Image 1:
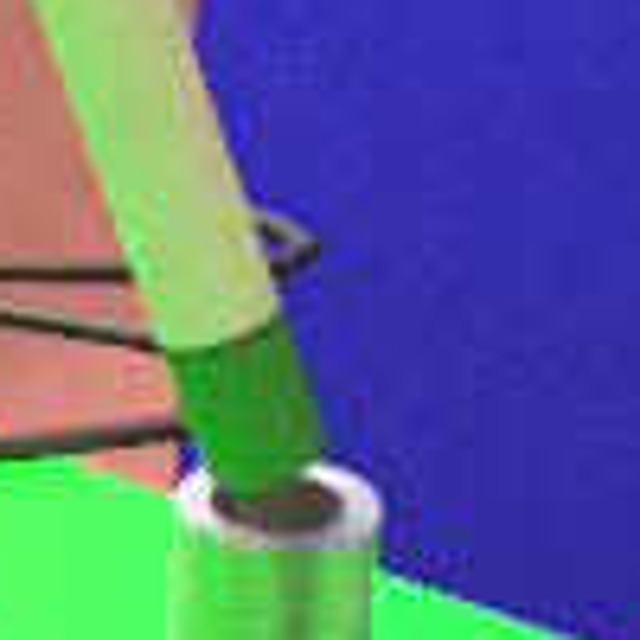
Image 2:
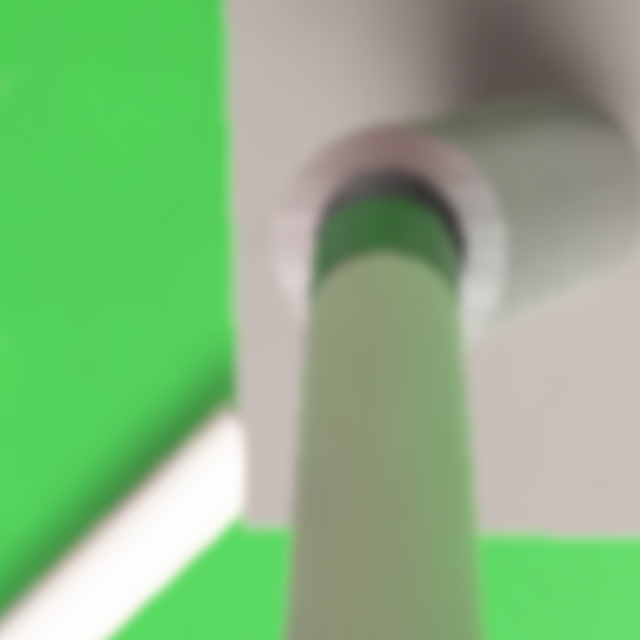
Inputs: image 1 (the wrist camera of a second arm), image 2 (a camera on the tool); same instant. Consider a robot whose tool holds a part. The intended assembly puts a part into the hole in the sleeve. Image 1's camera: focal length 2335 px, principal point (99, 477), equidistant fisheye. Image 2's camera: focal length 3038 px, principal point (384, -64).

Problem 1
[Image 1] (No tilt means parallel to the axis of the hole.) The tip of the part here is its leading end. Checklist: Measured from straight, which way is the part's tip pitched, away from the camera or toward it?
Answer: The tip is pitched 3° toward the camera.
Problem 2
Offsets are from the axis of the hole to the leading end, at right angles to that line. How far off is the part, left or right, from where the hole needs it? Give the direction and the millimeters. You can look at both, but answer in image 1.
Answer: 0.7 mm left
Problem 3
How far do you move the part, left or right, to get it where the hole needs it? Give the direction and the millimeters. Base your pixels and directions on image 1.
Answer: 0.7 mm right
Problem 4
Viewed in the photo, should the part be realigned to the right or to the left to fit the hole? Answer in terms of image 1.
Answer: Right
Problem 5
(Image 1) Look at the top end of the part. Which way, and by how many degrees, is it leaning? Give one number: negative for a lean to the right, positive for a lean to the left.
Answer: +21°
